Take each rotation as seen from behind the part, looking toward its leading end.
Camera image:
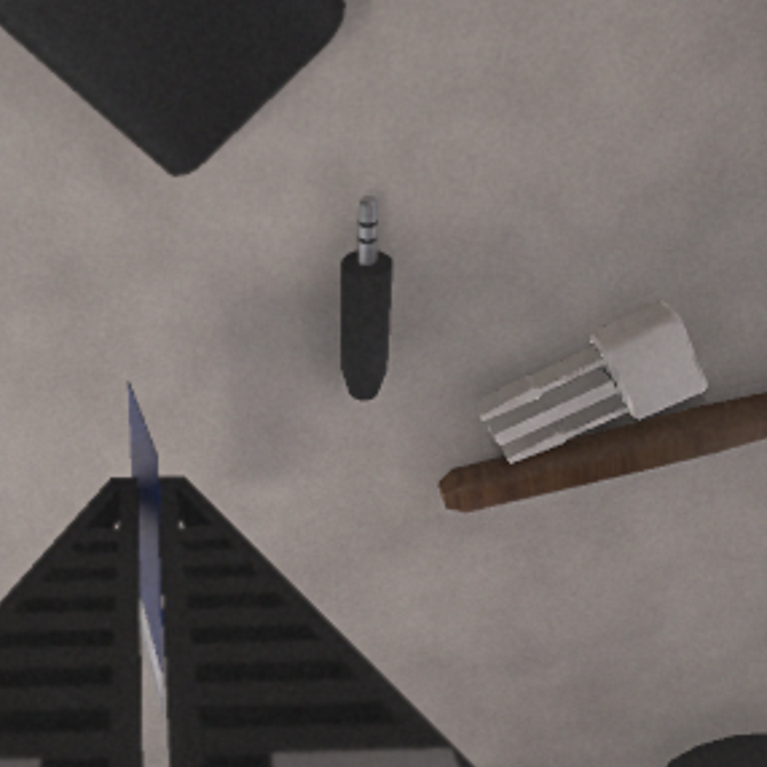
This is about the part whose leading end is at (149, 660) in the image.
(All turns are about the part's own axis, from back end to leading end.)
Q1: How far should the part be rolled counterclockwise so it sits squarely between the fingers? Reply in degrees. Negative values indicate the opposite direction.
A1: -10.7
